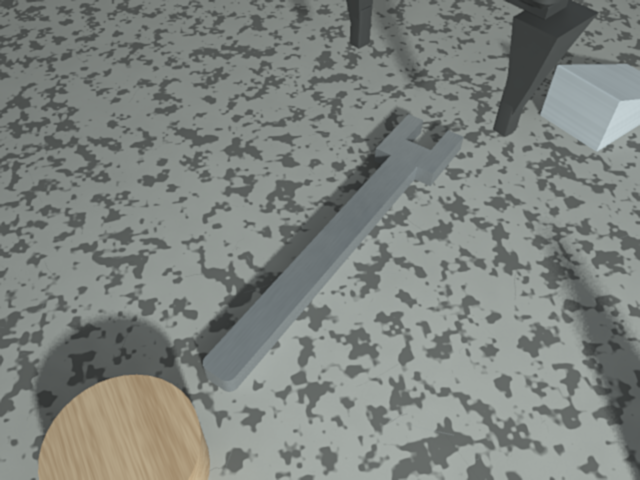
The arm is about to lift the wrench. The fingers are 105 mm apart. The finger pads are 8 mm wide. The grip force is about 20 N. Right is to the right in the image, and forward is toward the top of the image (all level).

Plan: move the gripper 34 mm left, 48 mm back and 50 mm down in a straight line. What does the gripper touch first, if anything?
Nothing
